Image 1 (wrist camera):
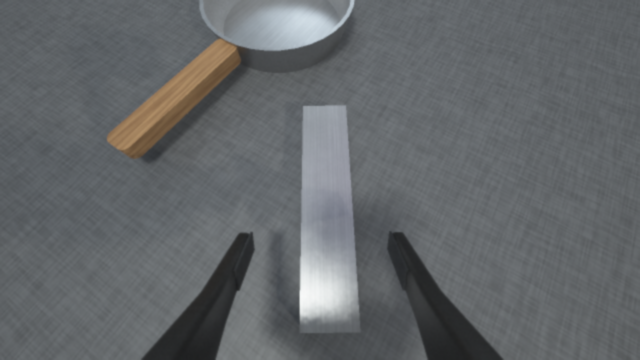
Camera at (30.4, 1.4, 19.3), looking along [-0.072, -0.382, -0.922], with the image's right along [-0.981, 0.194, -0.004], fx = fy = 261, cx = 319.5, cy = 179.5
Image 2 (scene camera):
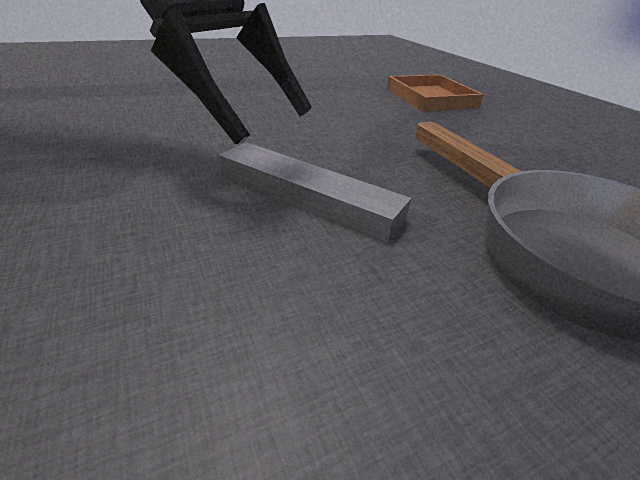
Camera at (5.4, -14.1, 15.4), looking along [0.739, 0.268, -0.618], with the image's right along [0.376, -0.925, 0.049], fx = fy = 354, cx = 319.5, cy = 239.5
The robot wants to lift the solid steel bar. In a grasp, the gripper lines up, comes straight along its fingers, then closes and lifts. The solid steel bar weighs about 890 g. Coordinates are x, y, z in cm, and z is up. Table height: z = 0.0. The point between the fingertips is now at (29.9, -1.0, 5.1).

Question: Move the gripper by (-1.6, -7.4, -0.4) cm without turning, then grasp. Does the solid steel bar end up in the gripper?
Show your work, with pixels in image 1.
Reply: Open fingertips: (268, 126) and (376, 126)
Their height above the table: 4.7 cm
Way in: clear.
Between the pads: nothing. They close 3.3 cm to the side of it.
Answer: No.

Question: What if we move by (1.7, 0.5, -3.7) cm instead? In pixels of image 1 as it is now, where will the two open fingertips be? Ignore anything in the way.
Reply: (241, 263) and (351, 262)

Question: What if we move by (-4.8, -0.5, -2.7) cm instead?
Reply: (335, 225) and (445, 224)
